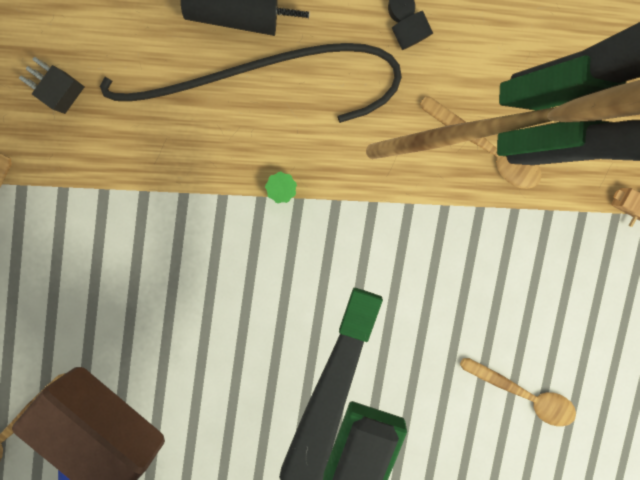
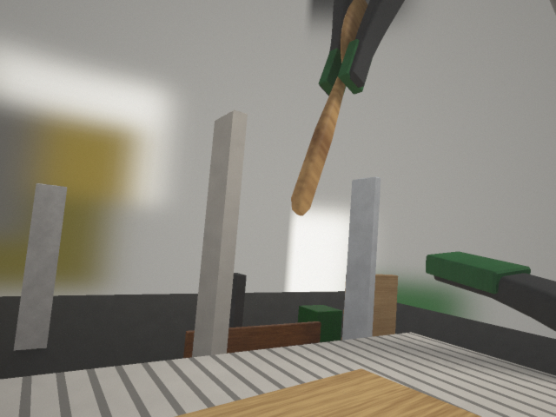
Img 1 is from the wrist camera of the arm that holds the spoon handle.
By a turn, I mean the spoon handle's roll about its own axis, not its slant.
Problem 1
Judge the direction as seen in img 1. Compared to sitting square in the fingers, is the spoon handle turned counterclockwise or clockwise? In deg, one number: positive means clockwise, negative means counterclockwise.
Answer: -16

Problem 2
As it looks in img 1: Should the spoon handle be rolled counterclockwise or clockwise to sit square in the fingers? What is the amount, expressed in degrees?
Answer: 16° clockwise
